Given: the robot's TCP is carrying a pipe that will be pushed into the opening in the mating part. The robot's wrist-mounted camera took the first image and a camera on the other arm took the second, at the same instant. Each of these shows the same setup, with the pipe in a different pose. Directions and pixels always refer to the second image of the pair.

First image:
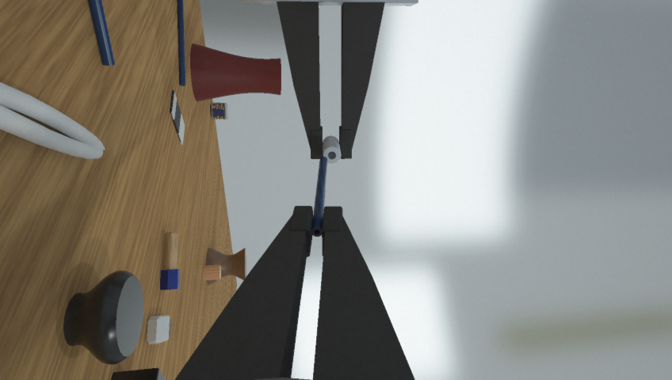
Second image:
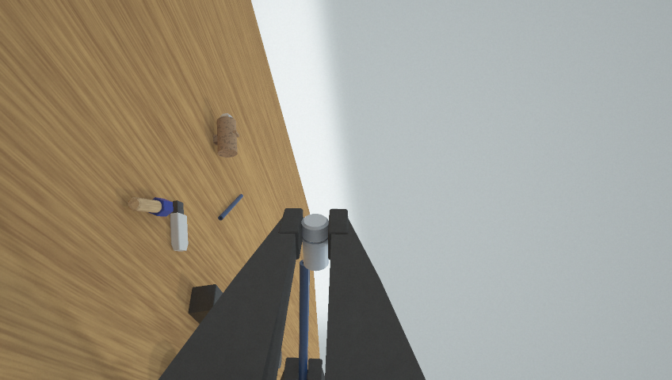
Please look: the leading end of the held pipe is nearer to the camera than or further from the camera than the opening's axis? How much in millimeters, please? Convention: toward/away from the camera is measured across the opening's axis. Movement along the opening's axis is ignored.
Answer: further, 3.2 mm

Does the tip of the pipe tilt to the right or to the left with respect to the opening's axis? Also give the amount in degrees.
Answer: right, 3°

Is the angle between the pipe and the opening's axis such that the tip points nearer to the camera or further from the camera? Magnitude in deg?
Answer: further, 2°
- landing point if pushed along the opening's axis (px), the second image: (304, 259)
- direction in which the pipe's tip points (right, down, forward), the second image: [0.06, -0.87, -0.49]
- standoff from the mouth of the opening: 2.5 mm

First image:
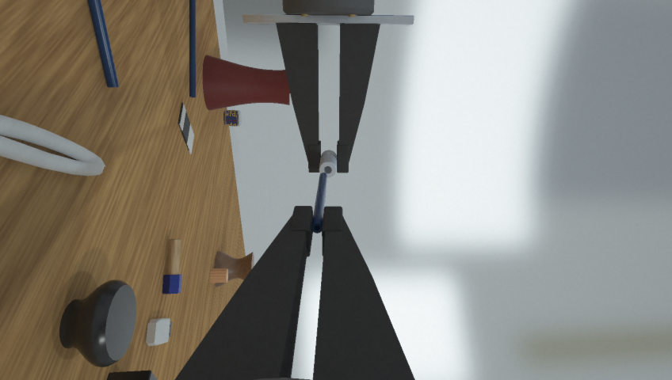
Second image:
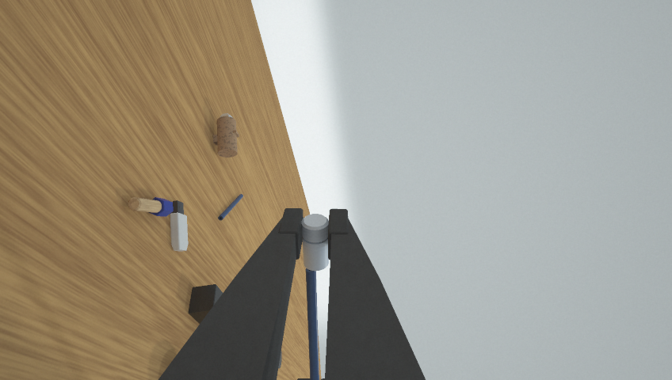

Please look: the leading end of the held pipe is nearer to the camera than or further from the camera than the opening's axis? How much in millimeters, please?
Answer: further, 2.6 mm

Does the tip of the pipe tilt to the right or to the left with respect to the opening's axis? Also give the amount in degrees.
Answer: 0°

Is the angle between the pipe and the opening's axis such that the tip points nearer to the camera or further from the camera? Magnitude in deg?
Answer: further, 10°
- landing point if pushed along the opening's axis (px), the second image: (310, 259)
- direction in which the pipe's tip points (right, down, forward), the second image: [0.00, -0.93, -0.37]
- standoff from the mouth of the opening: 7.2 mm

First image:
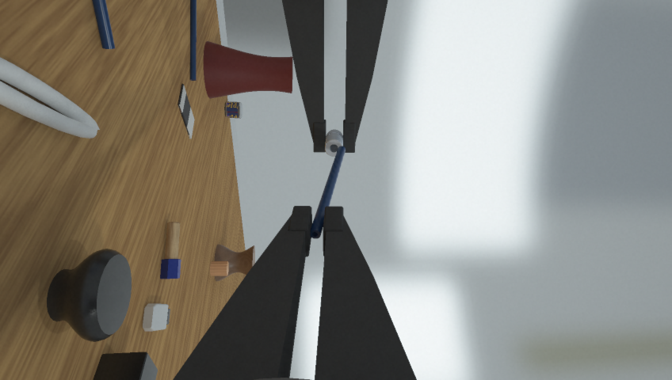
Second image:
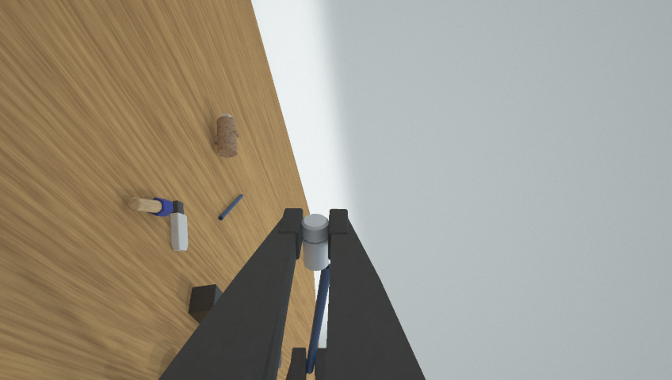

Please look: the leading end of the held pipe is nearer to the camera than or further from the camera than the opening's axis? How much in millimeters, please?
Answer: nearer, 0.4 mm

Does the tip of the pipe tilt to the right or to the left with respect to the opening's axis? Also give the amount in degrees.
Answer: right, 7°

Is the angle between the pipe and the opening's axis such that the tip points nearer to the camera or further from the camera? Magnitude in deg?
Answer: nearer, 5°
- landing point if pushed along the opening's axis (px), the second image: (327, 262)
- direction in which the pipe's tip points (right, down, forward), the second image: [0.14, -0.80, -0.58]
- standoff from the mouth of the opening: 2.9 mm
